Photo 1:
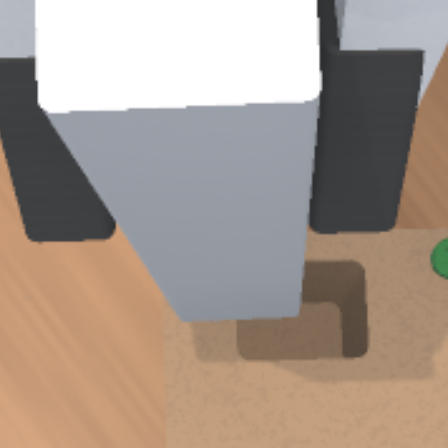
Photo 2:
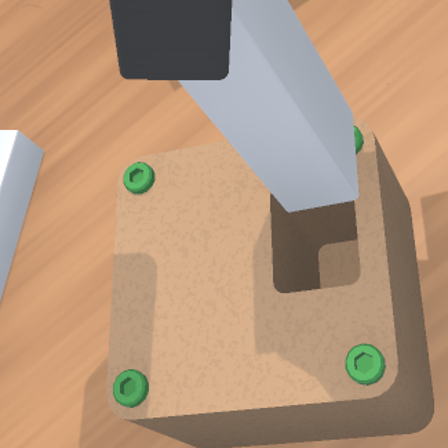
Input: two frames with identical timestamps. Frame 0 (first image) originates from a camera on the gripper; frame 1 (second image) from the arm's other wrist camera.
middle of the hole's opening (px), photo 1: (301, 310)
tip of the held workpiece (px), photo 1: (237, 275)
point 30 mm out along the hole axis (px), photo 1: (319, 267)
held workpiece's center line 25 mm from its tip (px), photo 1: (230, 243)
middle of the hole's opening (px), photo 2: (313, 232)
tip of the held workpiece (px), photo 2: (319, 159)
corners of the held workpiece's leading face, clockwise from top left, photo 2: (283, 123), (352, 108), (359, 199), (285, 213)
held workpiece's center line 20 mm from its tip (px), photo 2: (281, 104)
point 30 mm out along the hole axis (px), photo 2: (261, 168)
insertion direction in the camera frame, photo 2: [0.36, 0.45, 0.82]
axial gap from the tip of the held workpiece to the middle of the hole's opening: 8 mm
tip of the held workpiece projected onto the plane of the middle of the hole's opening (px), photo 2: (331, 177)
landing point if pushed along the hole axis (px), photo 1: (236, 287)

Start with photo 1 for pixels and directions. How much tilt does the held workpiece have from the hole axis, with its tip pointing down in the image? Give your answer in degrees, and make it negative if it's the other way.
-3

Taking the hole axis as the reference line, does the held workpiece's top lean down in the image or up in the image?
down

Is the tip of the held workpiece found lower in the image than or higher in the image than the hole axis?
higher

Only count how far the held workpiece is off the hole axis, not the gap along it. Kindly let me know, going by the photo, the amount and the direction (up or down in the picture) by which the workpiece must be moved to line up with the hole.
Down, 4 mm

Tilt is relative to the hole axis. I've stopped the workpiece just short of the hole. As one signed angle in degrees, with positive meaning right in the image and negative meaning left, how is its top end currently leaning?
-4°

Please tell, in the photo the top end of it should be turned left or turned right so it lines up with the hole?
right

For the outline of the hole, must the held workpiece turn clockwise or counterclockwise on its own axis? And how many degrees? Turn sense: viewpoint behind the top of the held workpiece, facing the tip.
0°

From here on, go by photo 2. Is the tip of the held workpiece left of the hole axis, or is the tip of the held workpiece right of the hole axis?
right

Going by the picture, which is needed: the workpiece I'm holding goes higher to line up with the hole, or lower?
lower

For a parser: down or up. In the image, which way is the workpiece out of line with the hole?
up
